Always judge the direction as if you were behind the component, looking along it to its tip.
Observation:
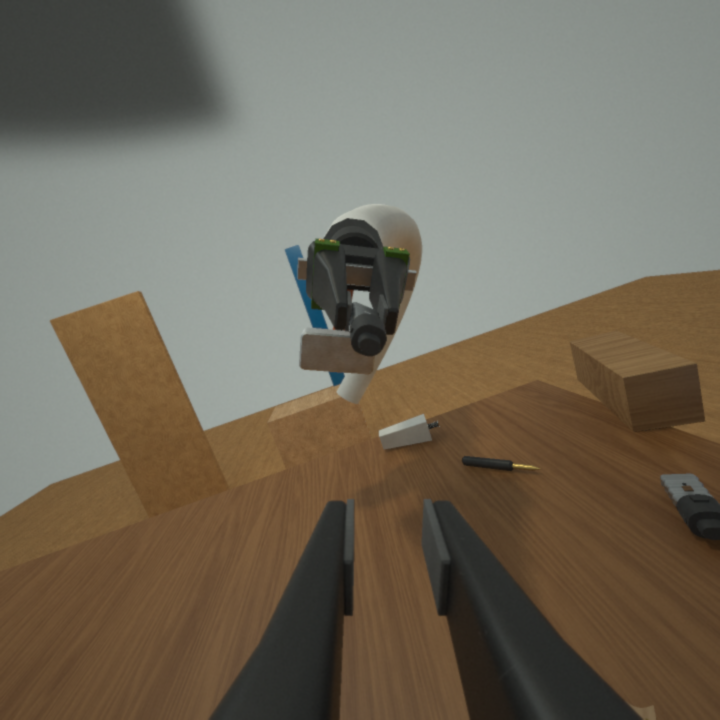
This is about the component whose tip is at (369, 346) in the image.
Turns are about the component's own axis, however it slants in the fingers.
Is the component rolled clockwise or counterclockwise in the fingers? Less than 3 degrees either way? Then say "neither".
Counterclockwise
